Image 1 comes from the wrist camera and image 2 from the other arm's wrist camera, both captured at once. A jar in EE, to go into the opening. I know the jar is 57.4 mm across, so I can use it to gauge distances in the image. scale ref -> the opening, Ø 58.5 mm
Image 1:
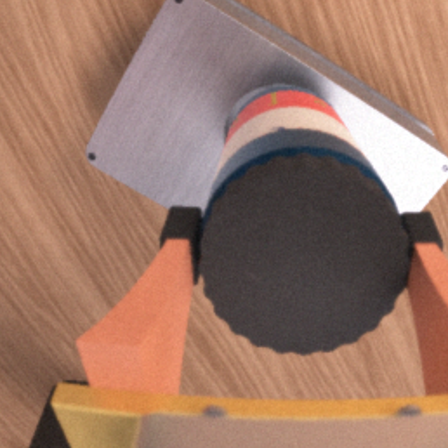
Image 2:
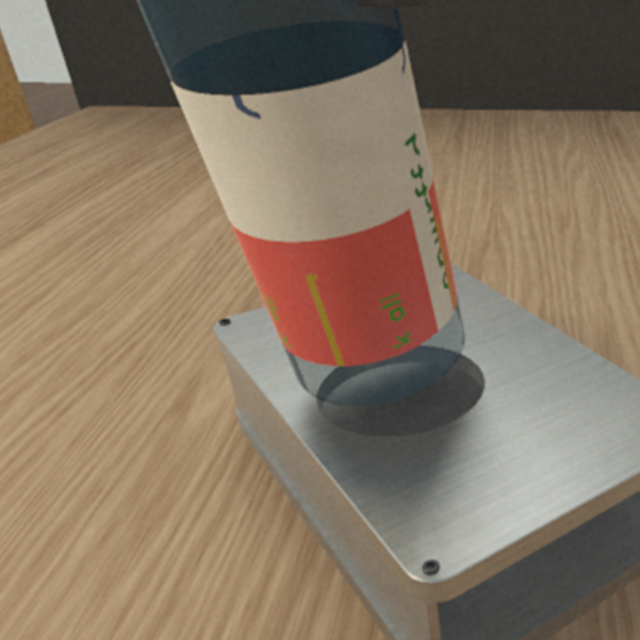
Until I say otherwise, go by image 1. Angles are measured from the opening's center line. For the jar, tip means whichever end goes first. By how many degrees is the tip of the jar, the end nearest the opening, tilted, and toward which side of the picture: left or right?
2° to the left
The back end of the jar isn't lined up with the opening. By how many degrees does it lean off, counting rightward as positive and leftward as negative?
+2°
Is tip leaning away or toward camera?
away
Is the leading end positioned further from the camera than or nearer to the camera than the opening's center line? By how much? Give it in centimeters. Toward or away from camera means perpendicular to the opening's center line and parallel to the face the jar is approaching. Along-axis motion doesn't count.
0.40 cm nearer
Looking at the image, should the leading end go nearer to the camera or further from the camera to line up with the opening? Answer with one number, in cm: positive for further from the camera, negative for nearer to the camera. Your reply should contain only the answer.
+0.40
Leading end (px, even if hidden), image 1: (286, 143)
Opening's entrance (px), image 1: (279, 138)
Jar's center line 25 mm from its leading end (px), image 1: (288, 157)
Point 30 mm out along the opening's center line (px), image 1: (278, 163)
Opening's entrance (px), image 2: (402, 386)
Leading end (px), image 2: (382, 351)
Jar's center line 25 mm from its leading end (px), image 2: (363, 291)
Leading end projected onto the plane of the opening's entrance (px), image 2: (387, 390)
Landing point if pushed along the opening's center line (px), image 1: (286, 131)
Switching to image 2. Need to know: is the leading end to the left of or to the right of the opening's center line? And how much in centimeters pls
0.53 cm left
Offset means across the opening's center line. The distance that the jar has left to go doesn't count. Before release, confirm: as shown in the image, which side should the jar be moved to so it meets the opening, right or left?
Right
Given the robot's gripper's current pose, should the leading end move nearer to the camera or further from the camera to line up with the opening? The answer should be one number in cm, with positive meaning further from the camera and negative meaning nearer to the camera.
+0.12
